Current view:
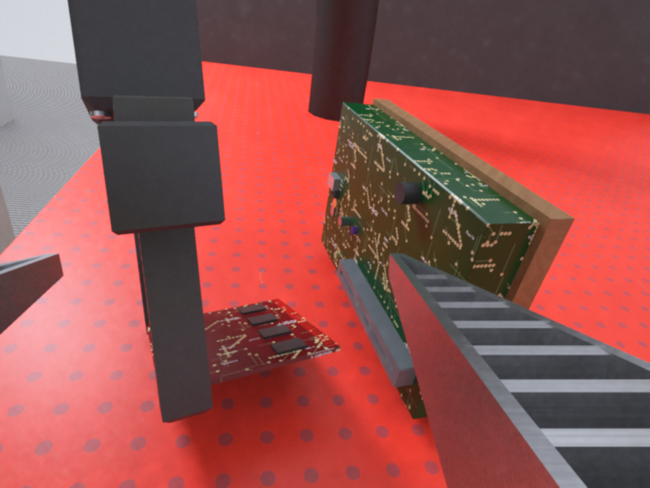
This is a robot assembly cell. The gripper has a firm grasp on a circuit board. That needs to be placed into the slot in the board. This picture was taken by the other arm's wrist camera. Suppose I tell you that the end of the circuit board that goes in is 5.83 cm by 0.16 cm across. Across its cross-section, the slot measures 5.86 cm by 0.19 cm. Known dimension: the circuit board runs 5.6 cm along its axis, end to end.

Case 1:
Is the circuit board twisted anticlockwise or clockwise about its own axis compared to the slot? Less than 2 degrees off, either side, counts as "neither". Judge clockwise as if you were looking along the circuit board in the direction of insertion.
anticlockwise
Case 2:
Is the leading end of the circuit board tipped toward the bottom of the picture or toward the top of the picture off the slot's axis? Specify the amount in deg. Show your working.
Leading end at [305, 320]
50 mm back along its center line: [170, 350]
If it were straight, that would be at [168, 333]
The difference has a component of 16.9 px toward the bottom of the picture
At about 2.96 px/mm, that's 16.9 / 2.96 = 5.7 mm
Its back end leans asin(5.7 / 50) = 7° that way, so its leading end points toward the top of the picture
=> up, 7 degrees
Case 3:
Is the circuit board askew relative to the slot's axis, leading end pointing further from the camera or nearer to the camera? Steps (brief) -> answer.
If it were straight, the circuit board would be seen about 75° from end-on
It's seen about 69° from end-on
Its back end leans 75 - 69 = 6° nearer to the camera, so its leading end points further from the camera
=> further
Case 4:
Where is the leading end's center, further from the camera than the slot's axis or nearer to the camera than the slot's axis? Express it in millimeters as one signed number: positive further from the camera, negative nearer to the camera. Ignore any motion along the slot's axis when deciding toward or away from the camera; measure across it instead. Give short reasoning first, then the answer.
Leading end at [305, 320], slot at [362, 314]
Gap along the axis ≈ 23.9 mm
Pushed straight in, it lands at [361, 314]
Its miss has a component of 1.2 px further from the camera
Scale that way ≈ 0.94 px/mm
Offset = 1.2 / 0.94 = 1.3 mm
=> 1.3
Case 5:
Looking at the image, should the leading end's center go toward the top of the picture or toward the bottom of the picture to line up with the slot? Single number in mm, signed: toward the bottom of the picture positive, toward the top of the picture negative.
-0.3
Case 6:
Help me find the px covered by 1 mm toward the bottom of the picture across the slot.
2.5
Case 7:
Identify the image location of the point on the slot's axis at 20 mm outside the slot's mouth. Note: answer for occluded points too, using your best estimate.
[315, 318]
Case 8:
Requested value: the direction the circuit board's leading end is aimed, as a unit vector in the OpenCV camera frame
[0.90, -0.12, 0.42]
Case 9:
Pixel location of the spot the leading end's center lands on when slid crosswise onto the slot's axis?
[305, 319]
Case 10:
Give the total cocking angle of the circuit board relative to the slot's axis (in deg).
9 degrees
